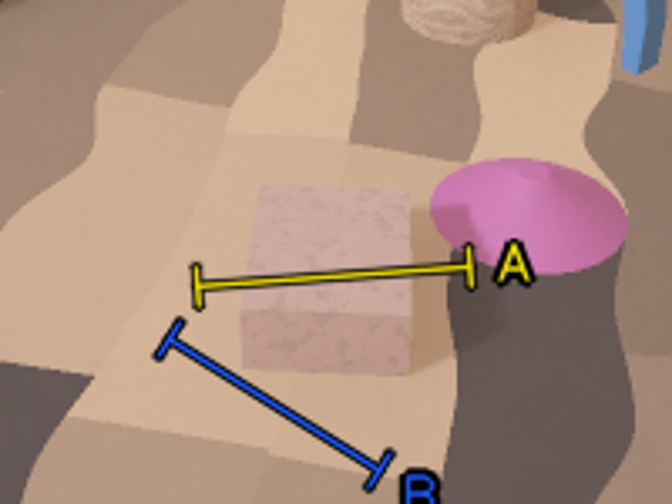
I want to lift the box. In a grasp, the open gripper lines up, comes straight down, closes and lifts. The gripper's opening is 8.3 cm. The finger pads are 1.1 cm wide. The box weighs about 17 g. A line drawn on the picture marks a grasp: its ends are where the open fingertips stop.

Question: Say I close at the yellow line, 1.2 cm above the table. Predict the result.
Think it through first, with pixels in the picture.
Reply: Open fingertips: (197, 286) and (469, 266)
Way in: clear.
The fingers overlap it by 1.1 cm from their tips.
Width at the pads: 4.9 cm
Once gripped, the pads press on it about 10° from head-on.
Weight: about 17 g
Center of mass: (329, 275), 0.1 cm horizontally from the middle of where it's gripped
The pads can hold that.
Answer: It's held firmly, and lifts cleanly.
